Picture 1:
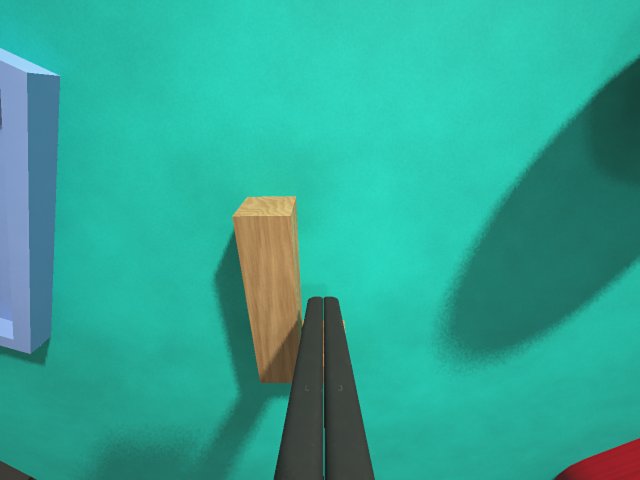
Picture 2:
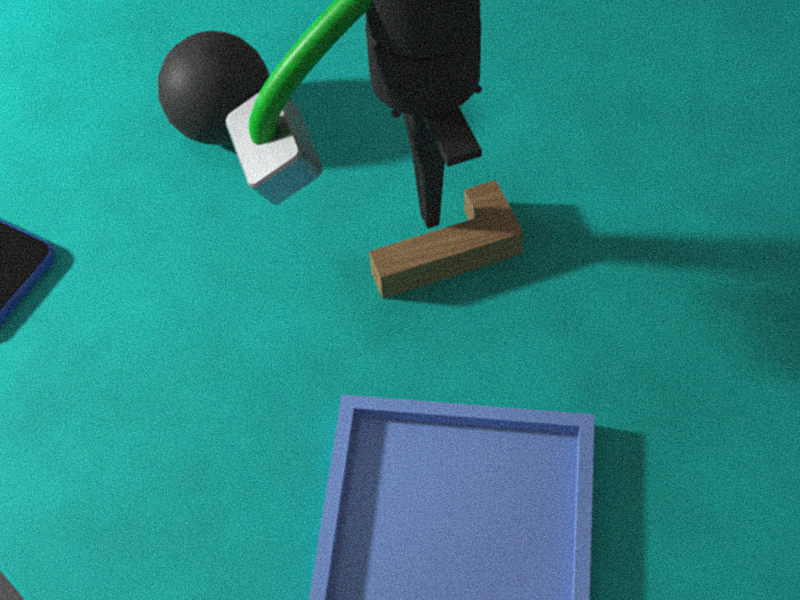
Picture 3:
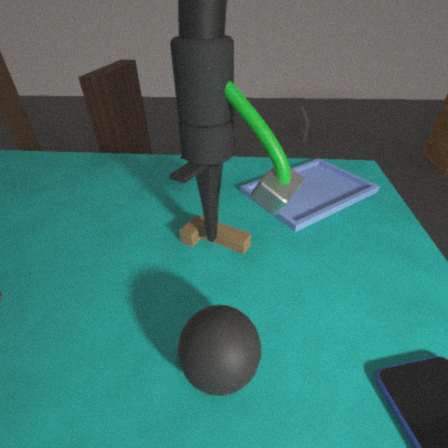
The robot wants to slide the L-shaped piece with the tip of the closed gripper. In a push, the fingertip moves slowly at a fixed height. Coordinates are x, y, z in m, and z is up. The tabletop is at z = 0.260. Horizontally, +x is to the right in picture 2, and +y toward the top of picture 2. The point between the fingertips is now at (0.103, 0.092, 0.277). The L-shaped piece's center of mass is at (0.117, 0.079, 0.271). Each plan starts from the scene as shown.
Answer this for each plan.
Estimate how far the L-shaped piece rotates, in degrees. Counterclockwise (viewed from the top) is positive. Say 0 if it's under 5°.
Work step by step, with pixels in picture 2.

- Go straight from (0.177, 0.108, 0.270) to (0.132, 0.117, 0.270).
Center of mass: (454, 243)
Path: (551, 203) to (477, 194)
Looking along the push, its line passes 0.040 m right of the center of mass.
Pushing on the right turns it counterclockwise.
Answer: 16

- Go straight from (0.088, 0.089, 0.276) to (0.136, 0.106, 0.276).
Center of mass: (454, 243)
Path: (405, 226) to (485, 200)
Looking along the push, its line passes 0.019 m left of the center of mass.
Pushing on the left turns it clockwise.
Answer: -9

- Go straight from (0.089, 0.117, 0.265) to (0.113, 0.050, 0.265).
Center of mass: (454, 243)
Path: (408, 201) to (449, 289)
Looking along the push, its line passes 0.013 m right of the center of mass.
Pushing on the right turns it counterclockwise.
Answer: 44

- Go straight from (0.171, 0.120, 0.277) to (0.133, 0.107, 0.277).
Center of mass: (454, 243)
Path: (541, 181) to (480, 200)
Looking along the push, its line passes 0.021 m right of the center of mass.
Pushing on the right turns it counterclockwise.
Answer: 8

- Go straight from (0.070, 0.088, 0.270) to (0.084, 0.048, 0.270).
Center of mass: (454, 243)
Path: (376, 234) to (399, 288)
Looking along the push, its line passes 0.041 m right of the center of mass.
Pushing on the right turns it counterclockwise.
Answer: 28

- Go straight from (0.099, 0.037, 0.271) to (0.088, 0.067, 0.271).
Center of mass: (454, 243)
Path: (424, 303) to (406, 261)
Looking along the push, its line passes 0.031 m left of the center of mass.
Pushing on the left turns it clockwise.
Answer: -20
